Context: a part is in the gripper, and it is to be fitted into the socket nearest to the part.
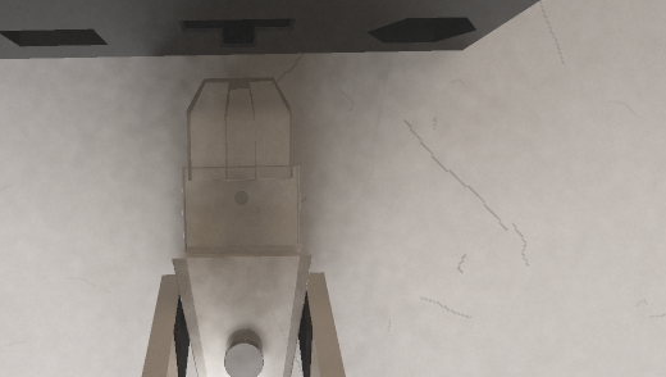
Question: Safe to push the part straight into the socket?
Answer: Yes. It's lined up and straight, so guide it straight in.
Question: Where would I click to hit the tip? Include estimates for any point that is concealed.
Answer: [239, 83]
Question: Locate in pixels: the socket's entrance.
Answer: [238, 34]
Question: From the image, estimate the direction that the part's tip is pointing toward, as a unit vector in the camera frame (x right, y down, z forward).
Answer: [-0.02, -1.00, -0.09]
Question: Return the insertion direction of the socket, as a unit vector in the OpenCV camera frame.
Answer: [-0.02, -1.00, -0.09]
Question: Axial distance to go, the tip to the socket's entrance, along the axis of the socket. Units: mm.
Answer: 10.9 mm
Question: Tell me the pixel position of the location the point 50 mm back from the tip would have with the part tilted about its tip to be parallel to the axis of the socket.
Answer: [243, 301]
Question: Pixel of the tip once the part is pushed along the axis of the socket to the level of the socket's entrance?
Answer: [238, 34]
